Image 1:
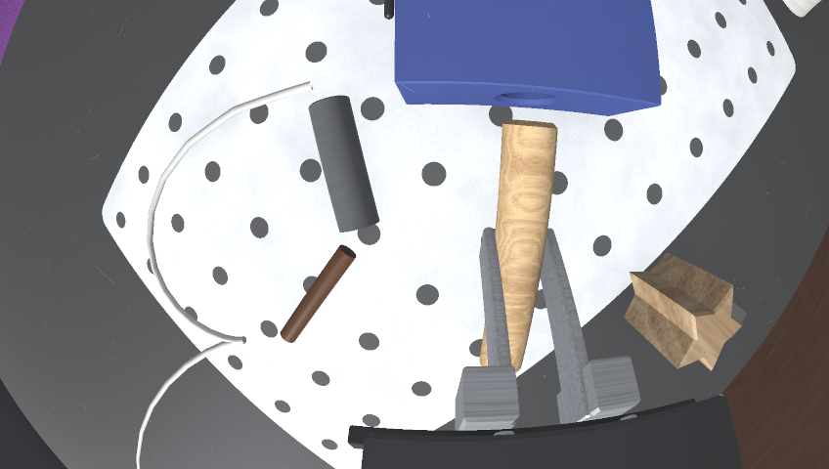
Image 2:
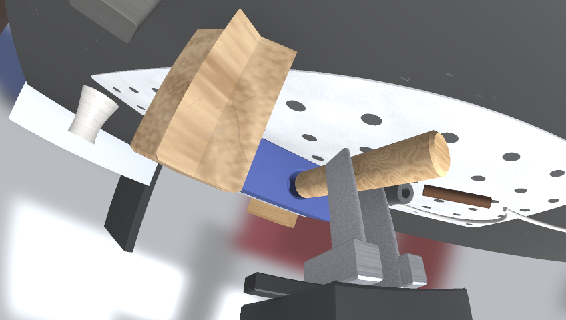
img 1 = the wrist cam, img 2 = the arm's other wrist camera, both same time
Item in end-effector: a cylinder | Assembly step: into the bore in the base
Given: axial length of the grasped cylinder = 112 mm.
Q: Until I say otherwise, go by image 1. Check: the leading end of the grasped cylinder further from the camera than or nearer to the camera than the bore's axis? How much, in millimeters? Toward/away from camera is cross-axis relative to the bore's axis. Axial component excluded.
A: Nearer, 0.7 mm
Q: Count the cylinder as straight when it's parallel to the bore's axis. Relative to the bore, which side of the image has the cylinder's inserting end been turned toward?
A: Right
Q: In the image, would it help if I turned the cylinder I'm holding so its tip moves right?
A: No
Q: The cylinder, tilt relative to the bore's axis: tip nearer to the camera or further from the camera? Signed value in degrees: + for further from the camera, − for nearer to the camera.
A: -6.7
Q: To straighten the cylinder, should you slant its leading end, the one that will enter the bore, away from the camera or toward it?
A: away
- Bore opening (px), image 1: (528, 99)
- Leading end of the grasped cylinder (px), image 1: (530, 120)
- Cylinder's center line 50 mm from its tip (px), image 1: (519, 246)
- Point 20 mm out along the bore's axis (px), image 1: (528, 151)
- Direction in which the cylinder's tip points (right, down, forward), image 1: [0.01, -0.94, -0.34]
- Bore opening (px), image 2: (301, 184)
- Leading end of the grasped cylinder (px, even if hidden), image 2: (305, 184)
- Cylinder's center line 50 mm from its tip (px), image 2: (349, 175)
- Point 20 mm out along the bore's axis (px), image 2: (314, 183)
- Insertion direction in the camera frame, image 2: [-0.41, 0.10, 0.91]
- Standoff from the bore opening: 8.5 mm
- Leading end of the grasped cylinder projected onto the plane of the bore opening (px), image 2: (300, 184)
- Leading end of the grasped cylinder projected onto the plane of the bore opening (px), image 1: (530, 98)
